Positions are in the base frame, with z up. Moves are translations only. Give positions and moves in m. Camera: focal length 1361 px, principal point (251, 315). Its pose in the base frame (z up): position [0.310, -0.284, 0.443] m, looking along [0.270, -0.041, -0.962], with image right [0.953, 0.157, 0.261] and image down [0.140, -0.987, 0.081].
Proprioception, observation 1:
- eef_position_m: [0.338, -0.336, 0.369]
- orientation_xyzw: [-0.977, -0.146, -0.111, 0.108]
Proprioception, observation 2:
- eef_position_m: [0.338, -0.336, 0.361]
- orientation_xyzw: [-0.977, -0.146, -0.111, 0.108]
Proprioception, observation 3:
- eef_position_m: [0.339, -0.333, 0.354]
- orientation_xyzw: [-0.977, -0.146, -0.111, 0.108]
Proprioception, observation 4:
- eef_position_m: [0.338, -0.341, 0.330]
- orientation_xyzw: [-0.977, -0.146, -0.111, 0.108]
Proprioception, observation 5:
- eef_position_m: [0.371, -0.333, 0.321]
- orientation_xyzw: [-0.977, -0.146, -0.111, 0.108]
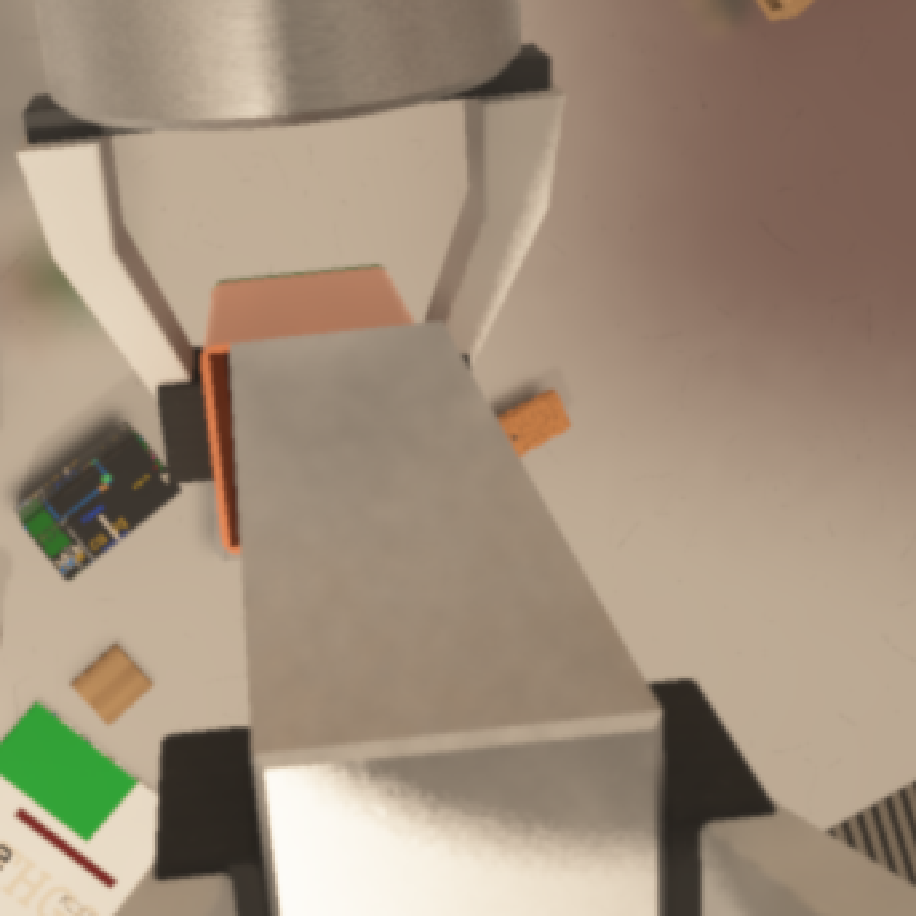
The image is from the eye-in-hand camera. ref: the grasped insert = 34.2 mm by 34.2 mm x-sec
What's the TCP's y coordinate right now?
-0.333 m

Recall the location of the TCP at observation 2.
[0.338, -0.336, 0.361]

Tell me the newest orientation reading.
[-0.977, -0.146, -0.111, 0.108]

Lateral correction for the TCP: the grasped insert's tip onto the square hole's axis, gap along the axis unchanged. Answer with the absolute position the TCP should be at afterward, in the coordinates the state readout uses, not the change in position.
[0.369, -0.338, 0.320]

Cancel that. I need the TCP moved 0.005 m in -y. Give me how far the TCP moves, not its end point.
[0.000, -0.005, 0.000]
